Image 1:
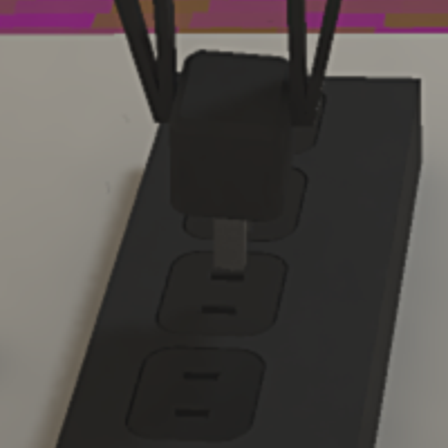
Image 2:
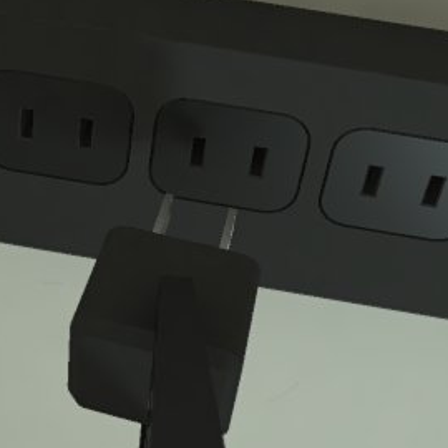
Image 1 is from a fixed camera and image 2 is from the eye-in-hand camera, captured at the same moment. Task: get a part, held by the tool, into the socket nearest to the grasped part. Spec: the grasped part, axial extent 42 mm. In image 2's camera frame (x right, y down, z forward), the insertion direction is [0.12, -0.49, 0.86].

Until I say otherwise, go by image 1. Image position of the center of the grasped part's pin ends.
(233, 248)
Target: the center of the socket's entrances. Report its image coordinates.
(222, 292)
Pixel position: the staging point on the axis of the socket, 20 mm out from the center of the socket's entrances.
(216, 213)
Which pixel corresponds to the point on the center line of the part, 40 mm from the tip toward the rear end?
(233, 93)
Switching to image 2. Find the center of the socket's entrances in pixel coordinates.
(227, 157)
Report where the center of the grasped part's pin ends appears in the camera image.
(199, 211)
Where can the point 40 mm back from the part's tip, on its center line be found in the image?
(150, 381)
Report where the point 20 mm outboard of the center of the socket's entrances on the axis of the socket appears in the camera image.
(221, 219)
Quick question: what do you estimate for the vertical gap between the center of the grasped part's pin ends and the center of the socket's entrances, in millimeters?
14.1 mm
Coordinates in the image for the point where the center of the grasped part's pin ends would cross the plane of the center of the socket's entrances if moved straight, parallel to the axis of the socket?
(205, 168)
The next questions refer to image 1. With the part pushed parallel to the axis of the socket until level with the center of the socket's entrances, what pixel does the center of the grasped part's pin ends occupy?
(237, 304)
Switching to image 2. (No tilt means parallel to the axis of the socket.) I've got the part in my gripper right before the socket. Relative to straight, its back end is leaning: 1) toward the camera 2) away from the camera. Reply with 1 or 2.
2
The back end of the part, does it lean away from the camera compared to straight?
Yes
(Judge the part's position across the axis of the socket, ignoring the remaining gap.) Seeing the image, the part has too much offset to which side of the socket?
The left
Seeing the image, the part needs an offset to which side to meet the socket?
The right
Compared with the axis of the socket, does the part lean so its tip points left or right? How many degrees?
Right, 6°
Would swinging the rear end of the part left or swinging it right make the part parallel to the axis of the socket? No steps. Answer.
Right
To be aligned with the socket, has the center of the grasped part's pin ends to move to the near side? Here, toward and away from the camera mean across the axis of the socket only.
Yes
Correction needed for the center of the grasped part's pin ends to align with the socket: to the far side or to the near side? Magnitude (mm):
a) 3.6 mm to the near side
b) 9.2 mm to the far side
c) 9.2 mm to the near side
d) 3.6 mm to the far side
a
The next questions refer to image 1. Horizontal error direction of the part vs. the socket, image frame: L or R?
R
